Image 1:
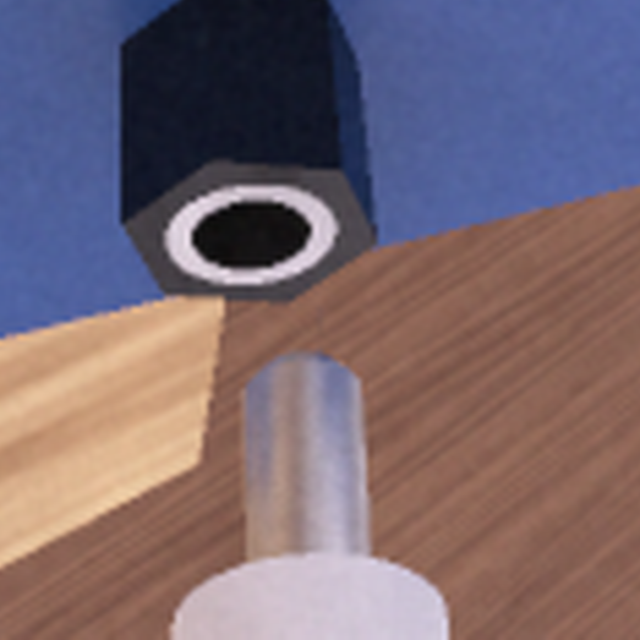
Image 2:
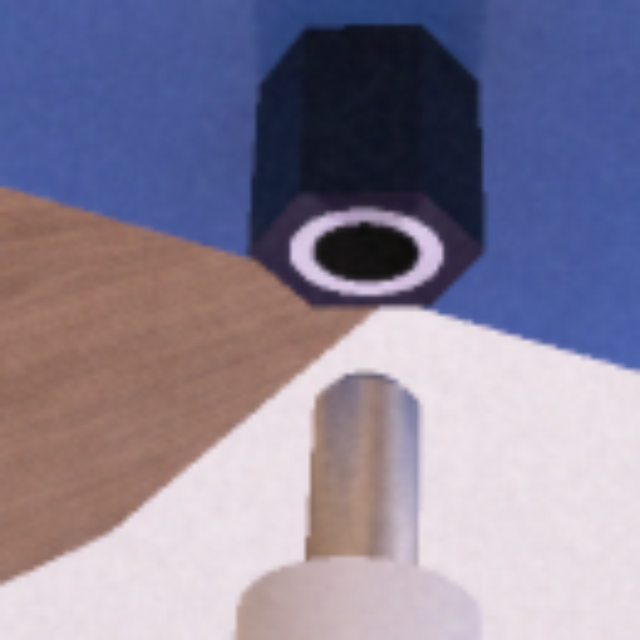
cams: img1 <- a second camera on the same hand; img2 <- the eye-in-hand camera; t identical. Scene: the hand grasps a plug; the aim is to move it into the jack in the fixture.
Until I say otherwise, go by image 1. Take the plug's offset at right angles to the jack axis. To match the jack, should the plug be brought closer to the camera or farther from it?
Closer
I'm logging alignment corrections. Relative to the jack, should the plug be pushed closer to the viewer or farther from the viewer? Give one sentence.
It should be pushed closer to the viewer.
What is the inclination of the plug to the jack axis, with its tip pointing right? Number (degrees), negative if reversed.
2
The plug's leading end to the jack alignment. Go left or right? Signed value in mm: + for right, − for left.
-2.0
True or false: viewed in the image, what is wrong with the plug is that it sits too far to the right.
True
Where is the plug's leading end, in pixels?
[302, 375]
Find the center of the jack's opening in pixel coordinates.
[251, 234]
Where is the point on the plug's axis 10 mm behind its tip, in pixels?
[309, 598]
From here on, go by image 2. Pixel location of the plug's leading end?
[367, 392]
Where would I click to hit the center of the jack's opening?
[366, 252]
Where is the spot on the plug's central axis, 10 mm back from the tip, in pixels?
[360, 595]
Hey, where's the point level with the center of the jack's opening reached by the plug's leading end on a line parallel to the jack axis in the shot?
[369, 280]
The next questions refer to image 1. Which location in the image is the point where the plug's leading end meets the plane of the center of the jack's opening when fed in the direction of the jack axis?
[293, 254]
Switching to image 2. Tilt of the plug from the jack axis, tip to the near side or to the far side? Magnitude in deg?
Far side, 2 degrees
